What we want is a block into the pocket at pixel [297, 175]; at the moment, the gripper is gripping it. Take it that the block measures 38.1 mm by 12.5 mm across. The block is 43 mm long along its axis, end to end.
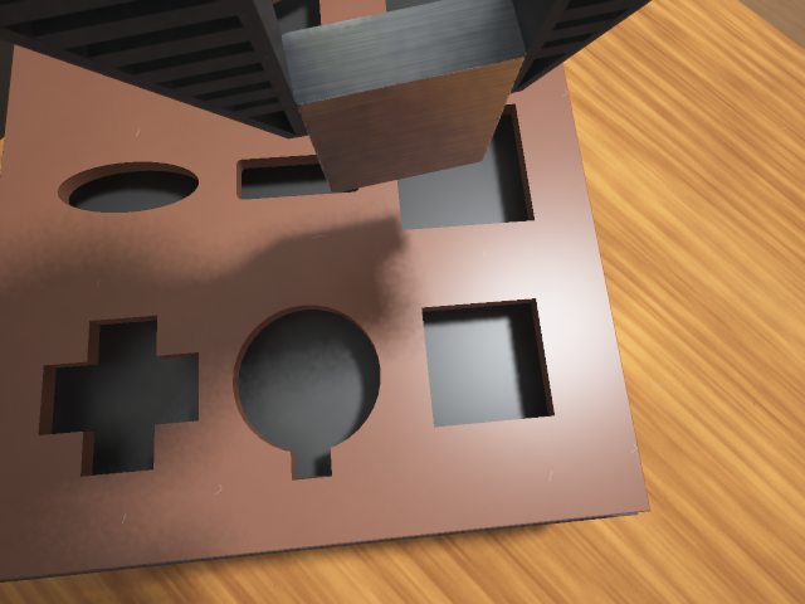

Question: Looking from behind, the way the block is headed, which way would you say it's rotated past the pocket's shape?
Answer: Counterclockwise.
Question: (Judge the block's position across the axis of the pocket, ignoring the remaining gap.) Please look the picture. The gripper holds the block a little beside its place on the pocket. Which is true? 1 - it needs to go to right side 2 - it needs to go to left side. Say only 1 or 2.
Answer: 2
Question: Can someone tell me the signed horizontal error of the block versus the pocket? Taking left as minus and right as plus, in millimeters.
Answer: +30 mm
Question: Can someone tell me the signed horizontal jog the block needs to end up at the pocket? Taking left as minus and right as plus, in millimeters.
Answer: -30 mm
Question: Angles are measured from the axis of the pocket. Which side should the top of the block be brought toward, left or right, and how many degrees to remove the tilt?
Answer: Right, 2.9°
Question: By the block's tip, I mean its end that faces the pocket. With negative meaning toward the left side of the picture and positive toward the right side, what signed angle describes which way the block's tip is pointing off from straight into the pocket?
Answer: +2.9°
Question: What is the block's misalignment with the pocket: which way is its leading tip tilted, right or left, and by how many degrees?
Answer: Right, 2.9 degrees
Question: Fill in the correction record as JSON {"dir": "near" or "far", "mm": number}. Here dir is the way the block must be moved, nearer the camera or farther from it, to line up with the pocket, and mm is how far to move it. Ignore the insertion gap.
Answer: {"dir": "far", "mm": 22}
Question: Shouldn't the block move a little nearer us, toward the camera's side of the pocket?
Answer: No
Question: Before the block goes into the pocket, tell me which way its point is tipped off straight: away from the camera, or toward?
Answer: Away
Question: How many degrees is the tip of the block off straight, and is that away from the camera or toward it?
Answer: 7.0°, away from the camera
